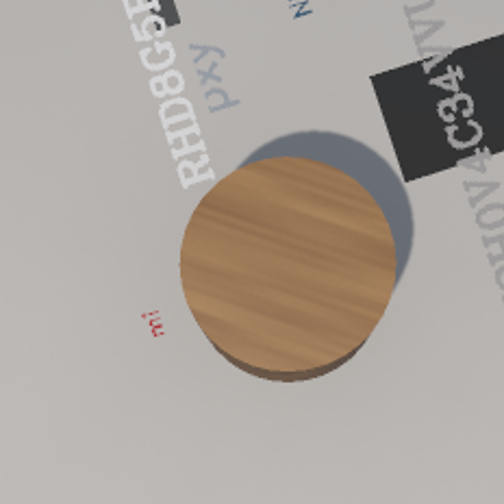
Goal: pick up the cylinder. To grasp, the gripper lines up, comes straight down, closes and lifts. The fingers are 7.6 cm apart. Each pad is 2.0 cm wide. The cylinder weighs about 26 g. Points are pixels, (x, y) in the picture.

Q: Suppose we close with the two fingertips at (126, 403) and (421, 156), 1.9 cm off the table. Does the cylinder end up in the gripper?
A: Yes.
